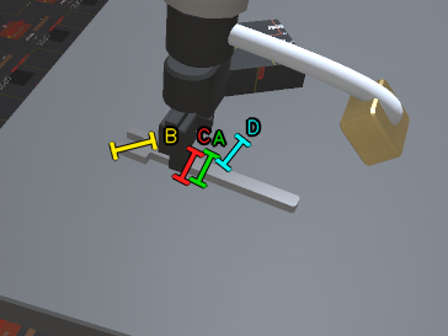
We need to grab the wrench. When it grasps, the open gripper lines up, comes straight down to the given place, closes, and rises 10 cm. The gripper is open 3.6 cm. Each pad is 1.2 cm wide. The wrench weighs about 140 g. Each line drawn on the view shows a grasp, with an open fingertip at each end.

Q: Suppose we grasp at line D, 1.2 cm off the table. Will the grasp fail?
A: Yes
